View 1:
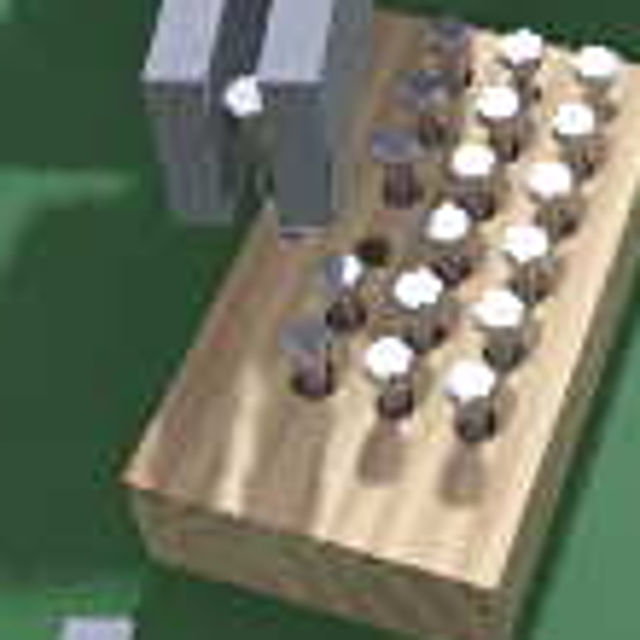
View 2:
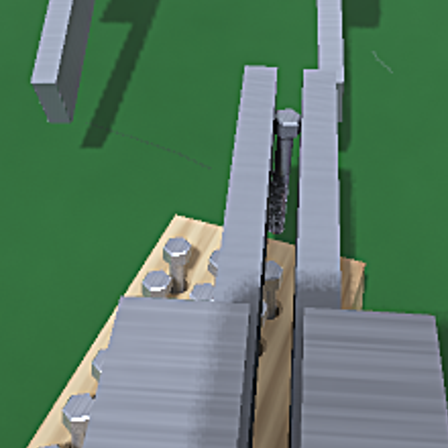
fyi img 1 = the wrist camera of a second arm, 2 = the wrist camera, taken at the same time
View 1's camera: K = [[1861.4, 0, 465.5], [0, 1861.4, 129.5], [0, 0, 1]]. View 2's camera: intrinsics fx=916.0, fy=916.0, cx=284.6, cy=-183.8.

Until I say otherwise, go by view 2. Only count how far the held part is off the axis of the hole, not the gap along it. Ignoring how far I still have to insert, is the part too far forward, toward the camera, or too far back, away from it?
It's too far back.
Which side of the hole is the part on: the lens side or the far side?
the far side
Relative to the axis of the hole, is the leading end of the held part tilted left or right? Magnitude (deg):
3.1° left
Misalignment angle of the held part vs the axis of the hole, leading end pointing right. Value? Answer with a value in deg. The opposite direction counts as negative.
-3.1
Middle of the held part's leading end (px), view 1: (290, 234)
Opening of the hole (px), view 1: (374, 249)
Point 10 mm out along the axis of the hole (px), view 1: (367, 196)
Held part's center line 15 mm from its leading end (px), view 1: (262, 143)
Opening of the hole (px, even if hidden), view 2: (233, 388)
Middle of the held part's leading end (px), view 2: (275, 229)
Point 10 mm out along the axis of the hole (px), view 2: (235, 339)
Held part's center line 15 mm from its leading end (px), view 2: (283, 153)
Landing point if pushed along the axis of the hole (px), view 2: (270, 326)
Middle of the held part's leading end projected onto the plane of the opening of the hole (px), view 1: (312, 347)
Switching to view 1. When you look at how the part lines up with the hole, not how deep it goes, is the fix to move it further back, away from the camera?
Yes
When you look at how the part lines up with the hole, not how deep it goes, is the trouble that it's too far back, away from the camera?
No
